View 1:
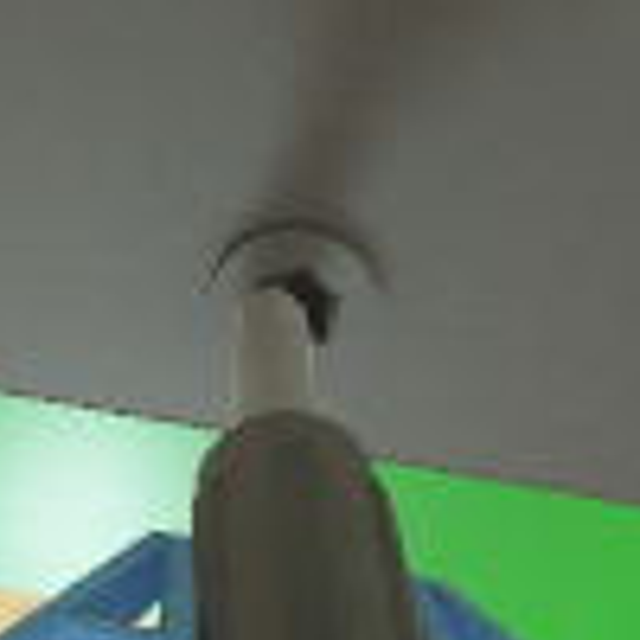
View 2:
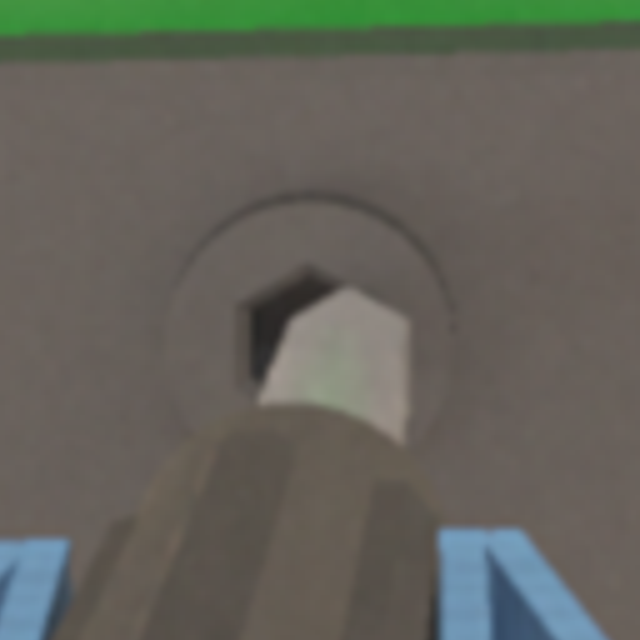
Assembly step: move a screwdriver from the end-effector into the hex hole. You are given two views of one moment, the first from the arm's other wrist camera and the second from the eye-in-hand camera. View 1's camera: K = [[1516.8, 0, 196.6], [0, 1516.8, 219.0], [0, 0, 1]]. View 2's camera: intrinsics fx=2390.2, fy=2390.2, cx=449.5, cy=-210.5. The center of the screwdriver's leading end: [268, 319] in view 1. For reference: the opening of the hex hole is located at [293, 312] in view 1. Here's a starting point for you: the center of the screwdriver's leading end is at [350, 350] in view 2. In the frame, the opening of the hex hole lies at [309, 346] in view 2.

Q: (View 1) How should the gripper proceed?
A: Tilt the screwdriver's rear end 2.7 deg left, pivoting on its tip. Move the screwdriver 2.7 mm right. Then slide it straight in.
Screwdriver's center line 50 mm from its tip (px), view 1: [294, 573]
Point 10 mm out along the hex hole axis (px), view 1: [294, 348]
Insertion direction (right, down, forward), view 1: [0.05, -0.32, 0.95]
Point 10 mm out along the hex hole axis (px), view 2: [302, 390]
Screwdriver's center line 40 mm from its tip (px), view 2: [287, 577]
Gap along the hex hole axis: 2.5 mm
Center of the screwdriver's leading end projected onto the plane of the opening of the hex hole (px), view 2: [351, 340]
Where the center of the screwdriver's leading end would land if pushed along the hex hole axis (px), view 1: [268, 311]
